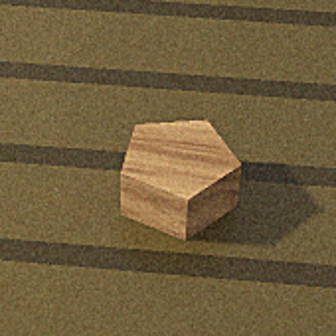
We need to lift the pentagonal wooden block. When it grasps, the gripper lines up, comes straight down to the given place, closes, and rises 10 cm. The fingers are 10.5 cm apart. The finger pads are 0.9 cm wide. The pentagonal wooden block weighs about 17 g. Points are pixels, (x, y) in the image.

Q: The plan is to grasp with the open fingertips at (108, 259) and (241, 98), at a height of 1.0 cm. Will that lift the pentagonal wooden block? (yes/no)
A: yes
